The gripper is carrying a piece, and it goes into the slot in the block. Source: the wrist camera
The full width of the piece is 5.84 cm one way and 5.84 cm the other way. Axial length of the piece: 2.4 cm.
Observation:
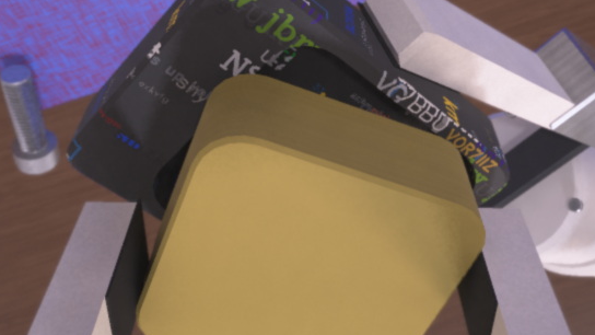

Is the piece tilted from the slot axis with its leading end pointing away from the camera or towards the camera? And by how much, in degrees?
3.5 deg away

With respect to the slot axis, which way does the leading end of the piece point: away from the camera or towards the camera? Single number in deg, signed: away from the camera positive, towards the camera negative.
+3.5

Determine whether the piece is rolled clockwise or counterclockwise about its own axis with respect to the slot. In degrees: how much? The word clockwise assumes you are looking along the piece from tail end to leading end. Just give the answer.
19.6 deg counterclockwise

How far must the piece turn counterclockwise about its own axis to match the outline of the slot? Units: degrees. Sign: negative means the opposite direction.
-19.6

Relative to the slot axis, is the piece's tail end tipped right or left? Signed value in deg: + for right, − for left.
+0.4

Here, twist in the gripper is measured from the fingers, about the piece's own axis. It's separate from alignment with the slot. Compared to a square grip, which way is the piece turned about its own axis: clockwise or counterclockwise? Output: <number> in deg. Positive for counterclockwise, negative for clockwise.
-20.9

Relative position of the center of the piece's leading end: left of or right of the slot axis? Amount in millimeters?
2.0 mm left

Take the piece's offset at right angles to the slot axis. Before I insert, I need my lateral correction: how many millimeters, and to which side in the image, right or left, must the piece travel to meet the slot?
2.0 mm, right

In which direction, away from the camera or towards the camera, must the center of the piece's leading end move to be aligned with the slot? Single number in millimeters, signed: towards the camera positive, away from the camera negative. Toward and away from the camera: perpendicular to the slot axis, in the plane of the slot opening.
+2.2
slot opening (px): (312, 186)
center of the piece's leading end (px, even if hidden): (303, 206)
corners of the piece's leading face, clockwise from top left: (225, 63), (472, 150), (365, 318), (152, 256)
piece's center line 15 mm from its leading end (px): (303, 251)
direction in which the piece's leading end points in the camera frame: [0.01, -0.51, 0.86]
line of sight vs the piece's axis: 39.3 deg
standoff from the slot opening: 4.3 mm
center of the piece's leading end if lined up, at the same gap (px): (312, 199)
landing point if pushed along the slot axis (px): (304, 193)
